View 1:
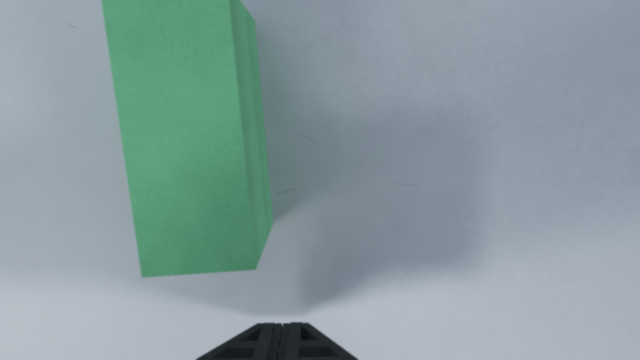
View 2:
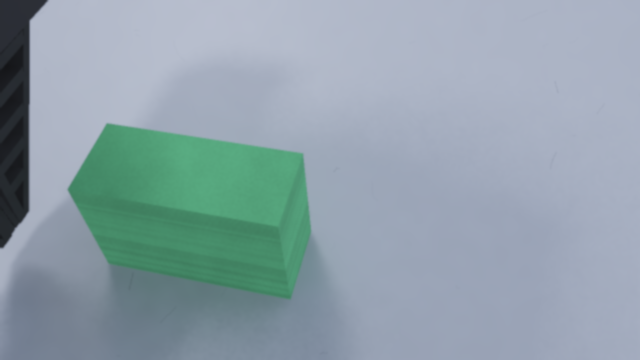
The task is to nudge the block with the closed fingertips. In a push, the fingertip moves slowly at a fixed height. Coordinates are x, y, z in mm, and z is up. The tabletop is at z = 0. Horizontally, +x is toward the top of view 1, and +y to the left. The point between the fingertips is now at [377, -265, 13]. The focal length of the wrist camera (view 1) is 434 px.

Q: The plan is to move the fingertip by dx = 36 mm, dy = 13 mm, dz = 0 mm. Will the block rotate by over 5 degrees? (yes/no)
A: no

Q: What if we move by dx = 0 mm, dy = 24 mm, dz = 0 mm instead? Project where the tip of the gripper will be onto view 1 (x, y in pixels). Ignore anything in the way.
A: [191, 337]

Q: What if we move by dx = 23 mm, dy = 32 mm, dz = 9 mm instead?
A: [145, 267]

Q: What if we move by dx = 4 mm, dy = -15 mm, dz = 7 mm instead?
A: [339, 338]
